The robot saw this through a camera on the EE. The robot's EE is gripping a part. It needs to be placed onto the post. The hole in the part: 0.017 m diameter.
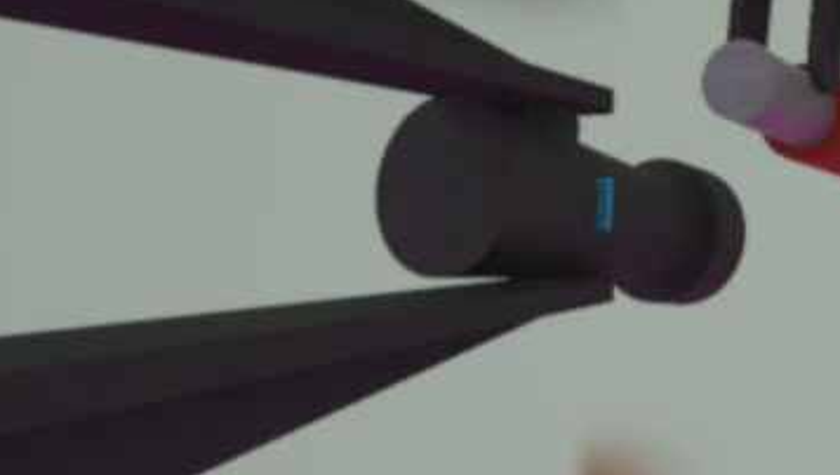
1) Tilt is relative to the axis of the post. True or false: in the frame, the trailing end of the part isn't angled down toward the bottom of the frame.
True

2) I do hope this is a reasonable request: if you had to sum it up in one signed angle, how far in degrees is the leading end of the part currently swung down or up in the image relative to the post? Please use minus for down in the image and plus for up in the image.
-3°

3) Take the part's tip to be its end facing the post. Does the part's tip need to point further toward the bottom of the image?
No

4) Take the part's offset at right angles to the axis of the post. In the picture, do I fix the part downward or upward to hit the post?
Fix it upward in the picture.

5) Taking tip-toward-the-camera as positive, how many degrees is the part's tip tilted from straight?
5 degrees
